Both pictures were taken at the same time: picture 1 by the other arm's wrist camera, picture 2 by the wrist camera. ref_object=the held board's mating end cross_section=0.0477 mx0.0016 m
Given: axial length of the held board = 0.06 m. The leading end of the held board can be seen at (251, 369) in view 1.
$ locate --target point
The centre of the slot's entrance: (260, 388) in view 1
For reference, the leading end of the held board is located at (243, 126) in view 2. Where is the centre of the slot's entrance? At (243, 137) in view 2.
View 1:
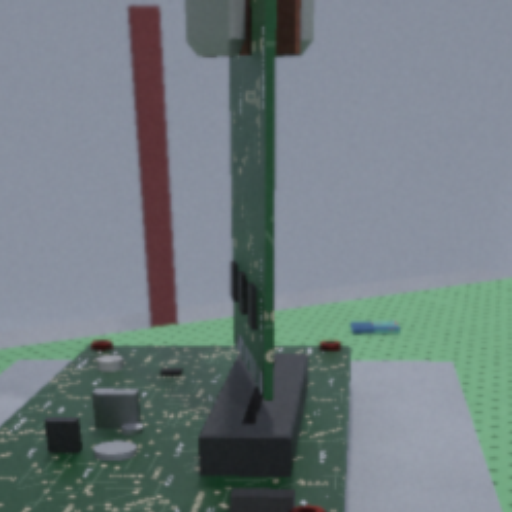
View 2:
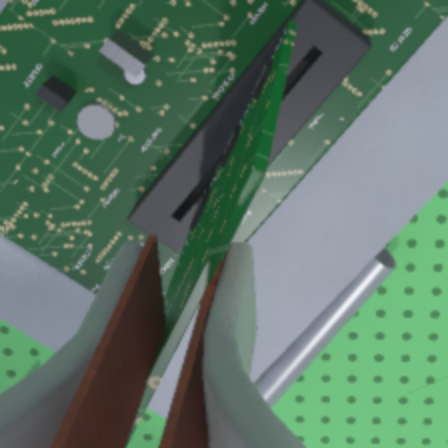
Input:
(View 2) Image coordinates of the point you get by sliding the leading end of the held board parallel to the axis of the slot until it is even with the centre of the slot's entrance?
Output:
(245, 120)

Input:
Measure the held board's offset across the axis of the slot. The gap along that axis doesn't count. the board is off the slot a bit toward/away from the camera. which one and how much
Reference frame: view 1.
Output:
away, 3 mm

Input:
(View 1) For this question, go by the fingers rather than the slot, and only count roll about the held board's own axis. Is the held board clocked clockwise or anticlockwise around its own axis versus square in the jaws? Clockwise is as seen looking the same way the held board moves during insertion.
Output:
Clockwise

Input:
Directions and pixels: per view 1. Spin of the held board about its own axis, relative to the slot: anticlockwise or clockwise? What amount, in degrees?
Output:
Anticlockwise, 13°

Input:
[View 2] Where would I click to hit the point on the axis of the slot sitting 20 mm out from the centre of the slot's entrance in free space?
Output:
(228, 184)

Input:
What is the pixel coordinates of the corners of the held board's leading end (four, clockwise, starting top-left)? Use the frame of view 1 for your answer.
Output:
(233, 344), (241, 343), (273, 400), (264, 400)

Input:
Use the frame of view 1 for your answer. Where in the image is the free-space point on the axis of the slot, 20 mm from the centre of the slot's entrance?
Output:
(259, 275)

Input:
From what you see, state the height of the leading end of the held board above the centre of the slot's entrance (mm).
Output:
3 mm

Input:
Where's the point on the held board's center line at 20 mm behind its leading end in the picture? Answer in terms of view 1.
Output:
(250, 255)

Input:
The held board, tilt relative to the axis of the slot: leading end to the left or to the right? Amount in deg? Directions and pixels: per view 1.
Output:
Left, 1°

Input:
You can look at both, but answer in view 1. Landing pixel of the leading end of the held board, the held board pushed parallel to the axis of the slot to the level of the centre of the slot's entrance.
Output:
(251, 384)

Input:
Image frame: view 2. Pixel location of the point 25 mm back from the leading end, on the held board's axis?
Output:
(223, 188)
